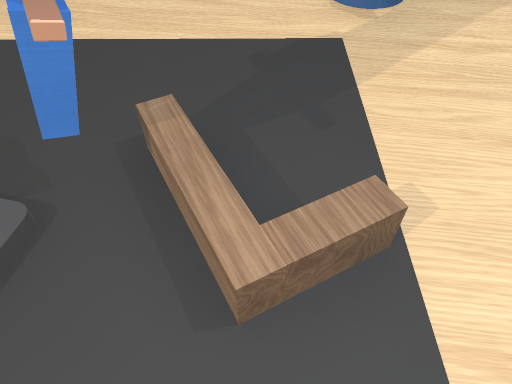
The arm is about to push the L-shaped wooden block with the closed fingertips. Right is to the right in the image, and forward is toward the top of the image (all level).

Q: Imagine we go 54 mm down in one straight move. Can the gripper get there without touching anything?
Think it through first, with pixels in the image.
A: Path of the gripper's tip: [59, 129] to [96, 203]
Height above the table: 40 mm to -14 mm
After 39 mm, a finger hits the table at [104, 188].
Answer: No
